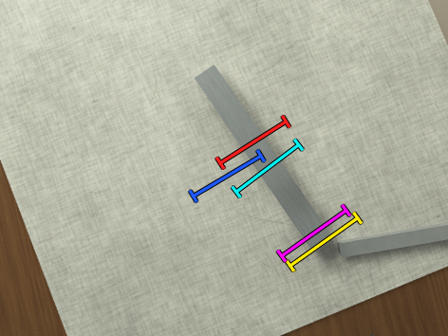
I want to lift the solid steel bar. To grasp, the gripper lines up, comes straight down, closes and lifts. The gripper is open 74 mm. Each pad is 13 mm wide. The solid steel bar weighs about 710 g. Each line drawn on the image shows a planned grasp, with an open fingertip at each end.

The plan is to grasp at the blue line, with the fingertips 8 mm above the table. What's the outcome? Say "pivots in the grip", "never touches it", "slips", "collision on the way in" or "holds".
collision on the way in
